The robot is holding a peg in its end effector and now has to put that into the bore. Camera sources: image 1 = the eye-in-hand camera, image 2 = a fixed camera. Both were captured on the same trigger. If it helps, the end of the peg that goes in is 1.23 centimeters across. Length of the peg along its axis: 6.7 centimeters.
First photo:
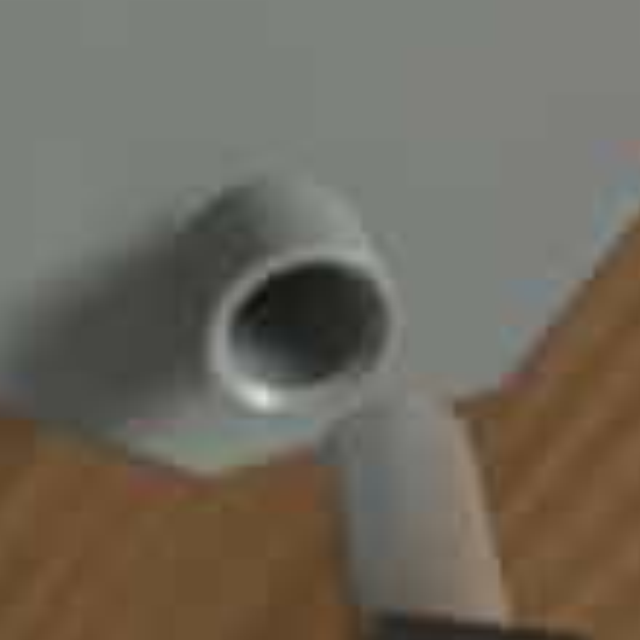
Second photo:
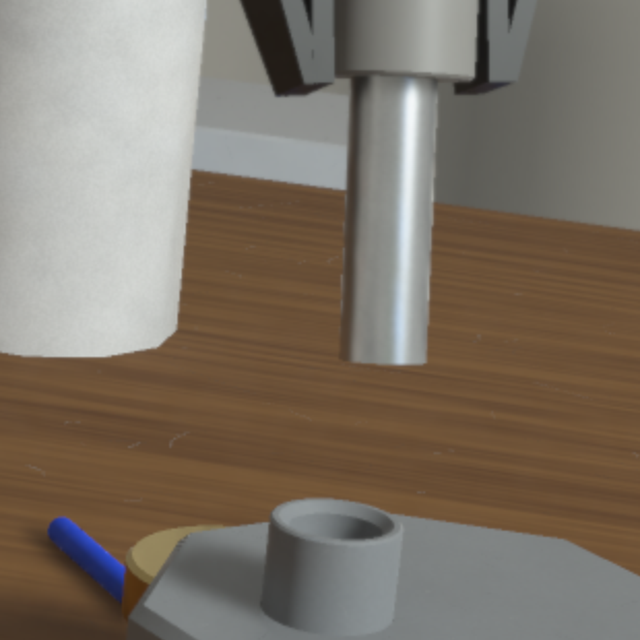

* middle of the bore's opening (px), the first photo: [302, 338]
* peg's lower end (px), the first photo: [395, 457]
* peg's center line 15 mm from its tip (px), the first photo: [415, 576]
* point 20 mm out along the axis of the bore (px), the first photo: [363, 466]
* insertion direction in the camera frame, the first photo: [-0.36, -0.69, 0.63]
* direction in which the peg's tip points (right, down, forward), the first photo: [-0.17, -0.70, 0.70]
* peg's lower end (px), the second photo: [382, 360]
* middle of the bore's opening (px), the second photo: [336, 519]
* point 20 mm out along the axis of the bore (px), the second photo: [351, 385]
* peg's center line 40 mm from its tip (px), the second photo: [394, 73]
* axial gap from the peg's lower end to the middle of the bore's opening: 24 mm
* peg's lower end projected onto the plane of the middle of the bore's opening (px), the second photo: [364, 521]
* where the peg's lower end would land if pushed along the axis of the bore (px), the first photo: [318, 302]

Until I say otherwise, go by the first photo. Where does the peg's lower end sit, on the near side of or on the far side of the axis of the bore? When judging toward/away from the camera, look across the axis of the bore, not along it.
near side

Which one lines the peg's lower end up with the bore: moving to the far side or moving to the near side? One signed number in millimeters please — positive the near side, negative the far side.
-3

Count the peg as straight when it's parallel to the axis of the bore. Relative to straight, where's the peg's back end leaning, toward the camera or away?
It's leaning toward the camera.

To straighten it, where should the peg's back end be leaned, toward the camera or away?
It should be leaned away from the camera.

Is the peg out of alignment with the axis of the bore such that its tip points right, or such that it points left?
right

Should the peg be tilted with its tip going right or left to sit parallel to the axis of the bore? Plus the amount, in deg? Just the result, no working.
left, 10 degrees

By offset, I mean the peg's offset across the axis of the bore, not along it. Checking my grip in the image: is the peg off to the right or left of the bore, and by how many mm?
Right, 3 mm

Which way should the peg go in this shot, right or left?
It should go left.

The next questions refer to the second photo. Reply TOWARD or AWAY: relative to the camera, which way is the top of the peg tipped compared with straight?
AWAY

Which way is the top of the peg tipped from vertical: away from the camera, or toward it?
away
